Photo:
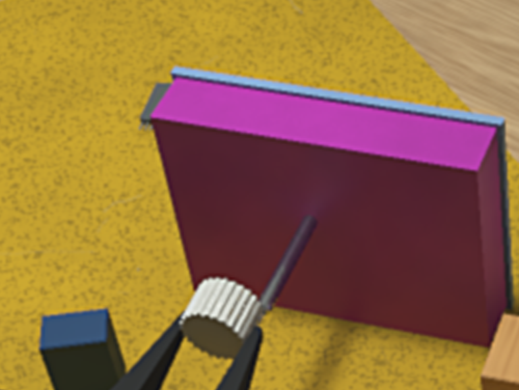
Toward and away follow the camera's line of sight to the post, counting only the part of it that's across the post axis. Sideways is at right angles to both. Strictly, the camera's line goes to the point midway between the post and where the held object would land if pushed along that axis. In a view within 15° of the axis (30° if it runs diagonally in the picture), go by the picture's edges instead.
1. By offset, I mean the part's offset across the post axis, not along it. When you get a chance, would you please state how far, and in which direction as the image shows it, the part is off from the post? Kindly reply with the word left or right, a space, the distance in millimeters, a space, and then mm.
left 11 mm
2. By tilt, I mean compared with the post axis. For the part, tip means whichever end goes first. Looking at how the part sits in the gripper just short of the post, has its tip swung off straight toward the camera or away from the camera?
Its tip has swung 4.1° toward the camera.
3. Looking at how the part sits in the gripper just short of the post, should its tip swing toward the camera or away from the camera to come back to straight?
Its tip should swing 4.1° away from the camera.
